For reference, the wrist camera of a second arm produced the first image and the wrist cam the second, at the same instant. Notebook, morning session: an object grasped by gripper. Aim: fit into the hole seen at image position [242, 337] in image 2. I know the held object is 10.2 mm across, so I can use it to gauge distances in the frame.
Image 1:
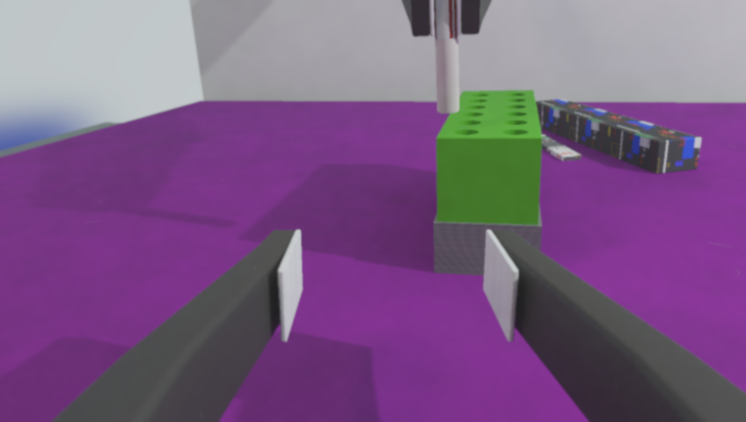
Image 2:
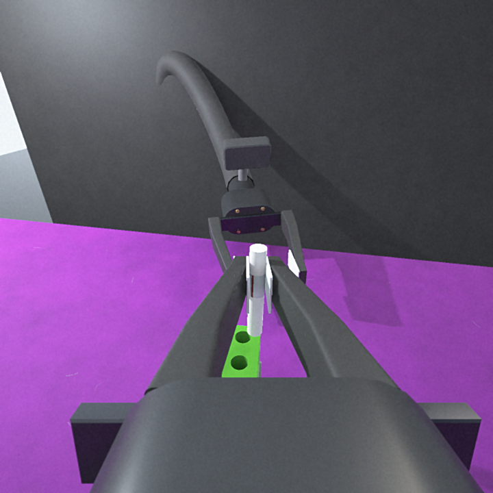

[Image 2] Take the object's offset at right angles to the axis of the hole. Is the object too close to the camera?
Yes.
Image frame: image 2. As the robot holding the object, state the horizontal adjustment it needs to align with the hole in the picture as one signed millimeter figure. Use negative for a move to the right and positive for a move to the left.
+8.2 mm
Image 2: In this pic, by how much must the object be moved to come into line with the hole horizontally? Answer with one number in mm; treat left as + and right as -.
+8.2 mm
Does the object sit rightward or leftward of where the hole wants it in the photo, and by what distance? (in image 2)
Rightward, 8.2 mm
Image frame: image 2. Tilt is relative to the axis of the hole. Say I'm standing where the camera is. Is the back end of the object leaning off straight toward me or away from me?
Away
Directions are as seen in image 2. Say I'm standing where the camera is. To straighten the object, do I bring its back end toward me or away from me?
Toward
